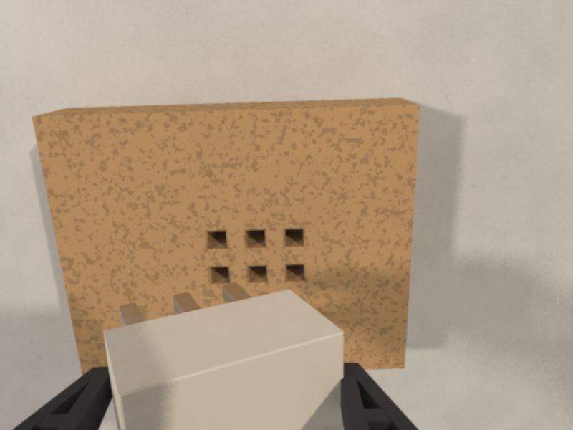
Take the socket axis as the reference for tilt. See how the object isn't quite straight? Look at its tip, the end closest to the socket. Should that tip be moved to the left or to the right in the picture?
Right
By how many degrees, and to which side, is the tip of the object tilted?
23° to the left
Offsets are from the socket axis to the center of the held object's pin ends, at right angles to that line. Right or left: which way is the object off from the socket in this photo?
It's off to the left.
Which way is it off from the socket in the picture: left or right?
Left
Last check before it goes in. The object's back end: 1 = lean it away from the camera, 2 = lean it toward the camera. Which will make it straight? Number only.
1
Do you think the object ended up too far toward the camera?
No
